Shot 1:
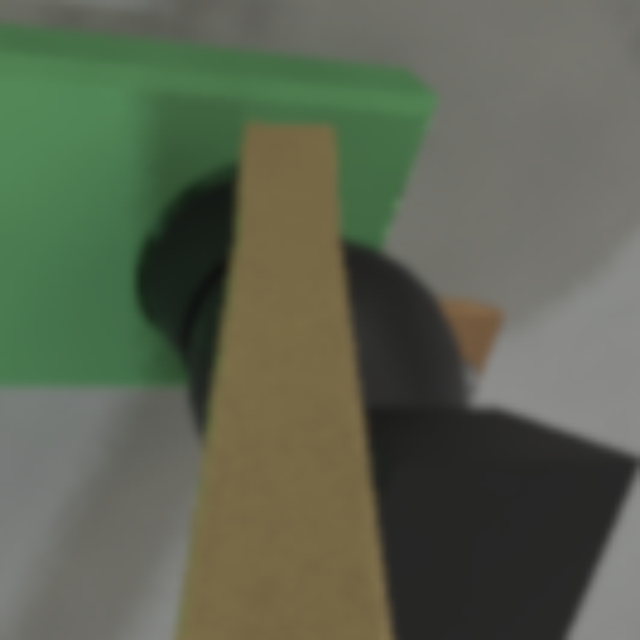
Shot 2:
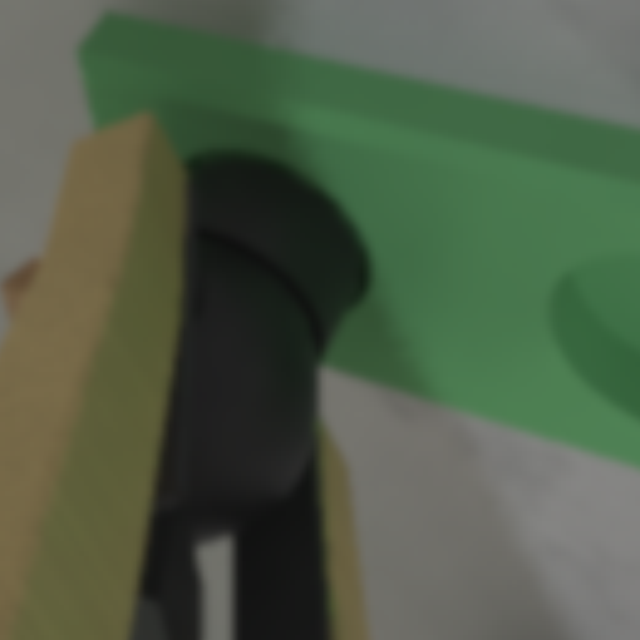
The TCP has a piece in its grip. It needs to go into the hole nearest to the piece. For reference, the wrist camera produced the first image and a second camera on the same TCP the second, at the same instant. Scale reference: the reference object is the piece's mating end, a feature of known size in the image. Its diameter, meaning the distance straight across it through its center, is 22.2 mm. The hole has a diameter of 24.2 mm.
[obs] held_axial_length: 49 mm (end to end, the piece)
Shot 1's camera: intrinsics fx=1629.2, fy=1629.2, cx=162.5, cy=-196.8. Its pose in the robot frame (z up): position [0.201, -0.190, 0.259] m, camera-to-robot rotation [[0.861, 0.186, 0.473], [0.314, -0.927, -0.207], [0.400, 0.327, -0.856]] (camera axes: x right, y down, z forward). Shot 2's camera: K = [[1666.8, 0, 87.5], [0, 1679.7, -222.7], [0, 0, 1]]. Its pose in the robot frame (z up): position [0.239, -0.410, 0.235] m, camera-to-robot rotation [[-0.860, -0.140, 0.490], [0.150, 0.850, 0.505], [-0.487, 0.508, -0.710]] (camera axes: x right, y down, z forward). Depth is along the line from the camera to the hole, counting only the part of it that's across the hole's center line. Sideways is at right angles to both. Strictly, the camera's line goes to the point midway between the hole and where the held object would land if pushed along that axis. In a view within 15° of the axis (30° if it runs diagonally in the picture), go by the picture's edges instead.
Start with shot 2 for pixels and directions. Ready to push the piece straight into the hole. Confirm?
Yes. It's lined up and straight, so push it straight in.
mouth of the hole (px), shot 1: (233,254)
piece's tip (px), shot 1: (231,258)
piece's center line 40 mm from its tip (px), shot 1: (421,503)
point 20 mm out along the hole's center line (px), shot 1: (318,364)
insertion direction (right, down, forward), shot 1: [-0.40, -0.33, 0.86]
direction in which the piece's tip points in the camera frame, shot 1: [-0.40, -0.32, 0.86]
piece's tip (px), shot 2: (268,234)
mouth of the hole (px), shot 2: (267,234)
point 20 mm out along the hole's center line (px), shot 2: (186,374)
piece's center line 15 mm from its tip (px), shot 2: (209,337)
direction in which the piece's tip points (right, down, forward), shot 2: [0.49, -0.51, 0.71]
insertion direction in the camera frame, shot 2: [0.49, -0.51, 0.71]
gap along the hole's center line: 0 mm
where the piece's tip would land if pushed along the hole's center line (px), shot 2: (269,232)
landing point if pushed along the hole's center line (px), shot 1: (230,257)
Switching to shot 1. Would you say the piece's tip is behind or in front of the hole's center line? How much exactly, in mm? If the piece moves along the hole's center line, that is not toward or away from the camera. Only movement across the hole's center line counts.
0 mm
